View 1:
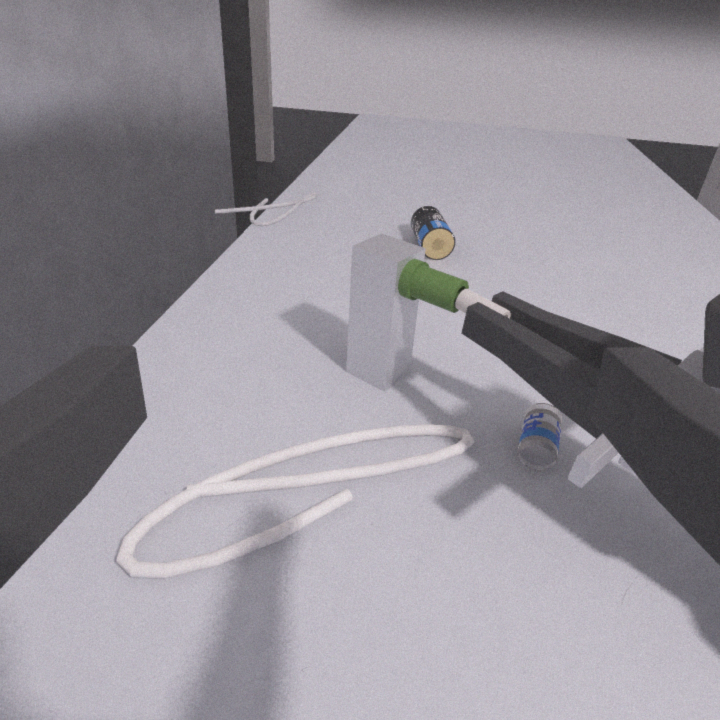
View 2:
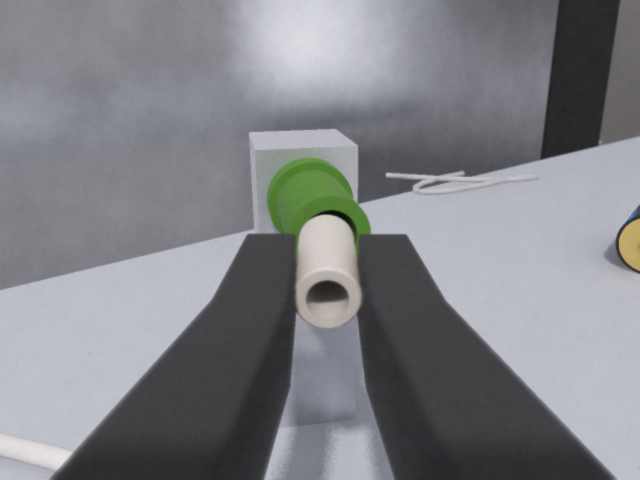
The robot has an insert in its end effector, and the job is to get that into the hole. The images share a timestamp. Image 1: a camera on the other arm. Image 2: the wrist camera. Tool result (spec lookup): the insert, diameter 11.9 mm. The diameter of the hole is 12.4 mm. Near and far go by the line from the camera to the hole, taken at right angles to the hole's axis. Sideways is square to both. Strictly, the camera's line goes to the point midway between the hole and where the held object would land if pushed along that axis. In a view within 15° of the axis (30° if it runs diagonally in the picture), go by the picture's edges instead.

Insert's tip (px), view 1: [462, 299]
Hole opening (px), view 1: [459, 296]
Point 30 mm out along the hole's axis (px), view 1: [510, 315]
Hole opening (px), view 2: [330, 237]
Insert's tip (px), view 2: [326, 240]
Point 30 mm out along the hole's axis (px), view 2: [361, 293]
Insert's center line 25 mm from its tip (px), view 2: [327, 294]
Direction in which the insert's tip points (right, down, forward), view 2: [0.00, -0.37, 0.93]
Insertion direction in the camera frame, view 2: [-0.16, -0.33, 0.93]
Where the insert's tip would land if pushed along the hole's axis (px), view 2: [324, 237]
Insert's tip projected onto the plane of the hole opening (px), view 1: [458, 297]
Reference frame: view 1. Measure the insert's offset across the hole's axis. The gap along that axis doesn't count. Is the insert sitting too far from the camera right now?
No
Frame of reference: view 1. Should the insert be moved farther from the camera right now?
Yes
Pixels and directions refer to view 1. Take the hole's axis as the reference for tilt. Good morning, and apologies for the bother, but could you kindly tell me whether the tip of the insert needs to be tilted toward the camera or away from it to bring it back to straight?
Toward
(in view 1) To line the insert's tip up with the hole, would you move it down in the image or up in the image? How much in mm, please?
Up, 0.6 mm
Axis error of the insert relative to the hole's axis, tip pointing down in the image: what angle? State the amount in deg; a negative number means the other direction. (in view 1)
-7
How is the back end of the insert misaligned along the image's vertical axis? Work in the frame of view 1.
Tilted down
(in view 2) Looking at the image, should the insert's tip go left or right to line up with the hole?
Right
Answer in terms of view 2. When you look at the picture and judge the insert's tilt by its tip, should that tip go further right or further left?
The tip should go further left.
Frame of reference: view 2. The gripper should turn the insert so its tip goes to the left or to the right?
So the tip goes to the left.
